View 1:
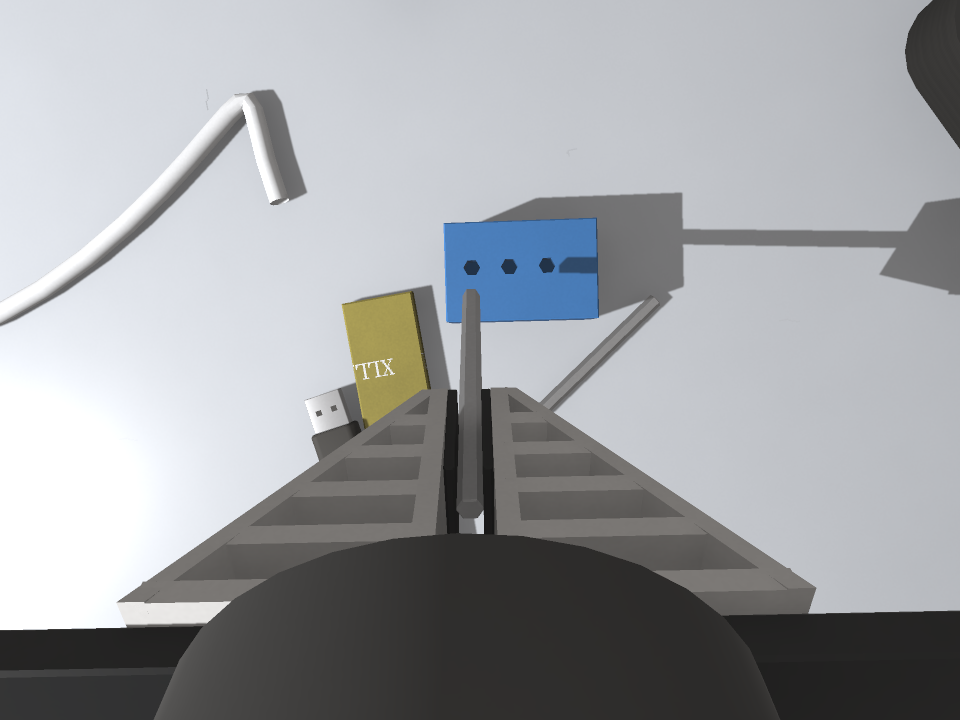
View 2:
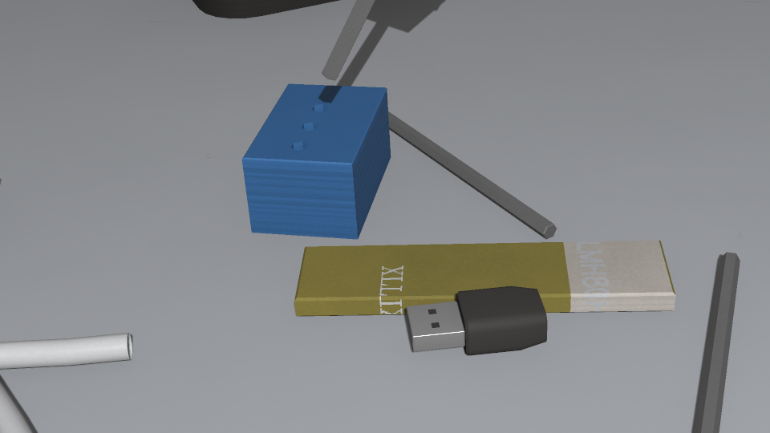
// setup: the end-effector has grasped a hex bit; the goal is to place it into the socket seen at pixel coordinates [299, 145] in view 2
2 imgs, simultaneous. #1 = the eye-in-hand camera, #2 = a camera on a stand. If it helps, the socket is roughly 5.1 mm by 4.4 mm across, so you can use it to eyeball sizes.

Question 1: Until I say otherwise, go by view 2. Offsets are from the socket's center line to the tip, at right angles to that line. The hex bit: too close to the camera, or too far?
Too close

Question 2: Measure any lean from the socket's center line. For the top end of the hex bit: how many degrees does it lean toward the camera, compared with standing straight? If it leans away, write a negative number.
+7°

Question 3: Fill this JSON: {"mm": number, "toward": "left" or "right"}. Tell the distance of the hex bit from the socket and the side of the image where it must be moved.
{"mm": 9.3, "toward": "left"}

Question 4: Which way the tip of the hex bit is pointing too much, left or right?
It points too much to the left.

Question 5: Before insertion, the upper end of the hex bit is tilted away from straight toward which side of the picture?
Right
